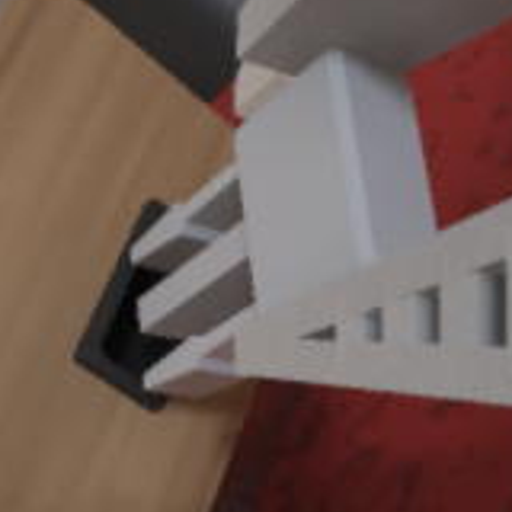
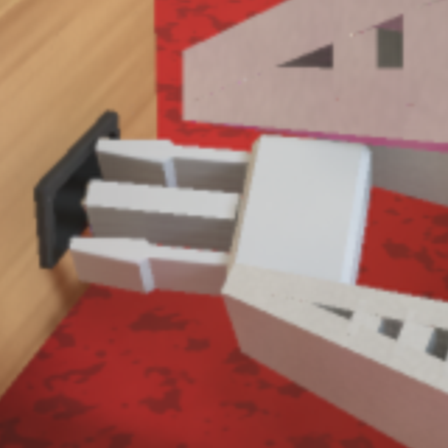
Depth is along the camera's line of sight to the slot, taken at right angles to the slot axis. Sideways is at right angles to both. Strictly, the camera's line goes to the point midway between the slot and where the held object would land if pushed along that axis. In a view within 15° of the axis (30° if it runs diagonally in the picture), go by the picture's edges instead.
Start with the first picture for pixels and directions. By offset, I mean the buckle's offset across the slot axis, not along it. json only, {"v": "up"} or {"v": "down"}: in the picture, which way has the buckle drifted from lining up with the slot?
{"v": "down"}
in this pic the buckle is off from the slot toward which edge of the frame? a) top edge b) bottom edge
b
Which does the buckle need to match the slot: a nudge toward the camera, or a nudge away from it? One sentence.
It needs a nudge away from the camera.
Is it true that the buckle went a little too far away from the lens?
No
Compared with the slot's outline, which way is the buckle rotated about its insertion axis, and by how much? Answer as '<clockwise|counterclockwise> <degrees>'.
counterclockwise 26
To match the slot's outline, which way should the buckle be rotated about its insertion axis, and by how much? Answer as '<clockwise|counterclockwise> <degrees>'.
clockwise 26
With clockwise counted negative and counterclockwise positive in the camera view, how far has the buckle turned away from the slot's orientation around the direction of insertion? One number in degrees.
+26°
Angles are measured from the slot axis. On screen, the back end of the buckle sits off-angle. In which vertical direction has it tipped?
Up
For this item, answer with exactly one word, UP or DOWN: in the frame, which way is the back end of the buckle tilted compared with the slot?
UP
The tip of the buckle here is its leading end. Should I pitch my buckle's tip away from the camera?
Yes.
